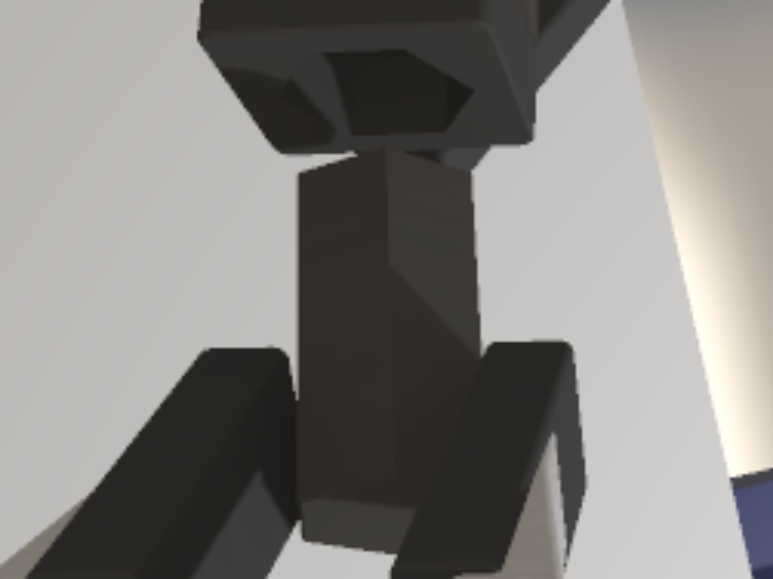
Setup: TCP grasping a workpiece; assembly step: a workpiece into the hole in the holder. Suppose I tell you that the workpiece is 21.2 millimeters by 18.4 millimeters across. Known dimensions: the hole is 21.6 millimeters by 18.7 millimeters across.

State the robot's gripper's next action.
Swing the workpiece's rear end 4 deg left and 8 deg farther from the camera, pivoting on its tip. Twist it 16 deg clockwise, as seen from its rear end. Shift the workpiece 1.7 mm left and 7.5 mm closer to the camera. Then guide it straight in.

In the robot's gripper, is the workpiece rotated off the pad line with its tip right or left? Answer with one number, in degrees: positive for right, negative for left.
-7

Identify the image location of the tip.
(386, 197)

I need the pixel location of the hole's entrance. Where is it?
(376, 94)

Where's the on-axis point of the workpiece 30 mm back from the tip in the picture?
(392, 437)

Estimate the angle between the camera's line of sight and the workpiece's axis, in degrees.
57 deg

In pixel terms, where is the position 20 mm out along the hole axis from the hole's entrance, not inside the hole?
(365, 259)

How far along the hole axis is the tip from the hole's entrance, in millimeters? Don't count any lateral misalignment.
8.9 mm

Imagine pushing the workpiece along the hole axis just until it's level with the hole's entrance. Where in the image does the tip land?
(390, 127)

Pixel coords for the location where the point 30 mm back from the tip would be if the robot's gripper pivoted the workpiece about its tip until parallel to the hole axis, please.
(370, 451)
